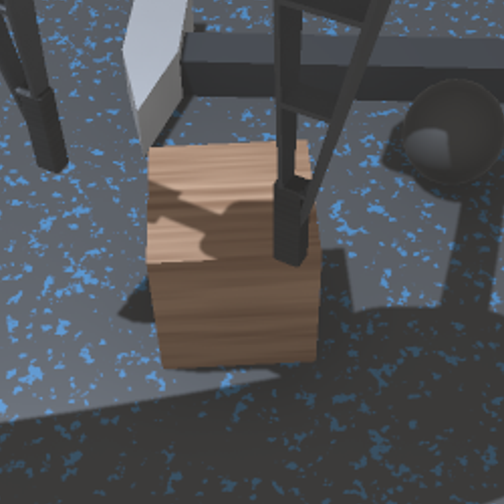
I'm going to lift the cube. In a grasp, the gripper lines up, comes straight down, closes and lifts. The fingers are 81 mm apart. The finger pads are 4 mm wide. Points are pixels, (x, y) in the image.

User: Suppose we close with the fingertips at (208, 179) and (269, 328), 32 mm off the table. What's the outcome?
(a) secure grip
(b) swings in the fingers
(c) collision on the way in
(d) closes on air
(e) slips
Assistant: a
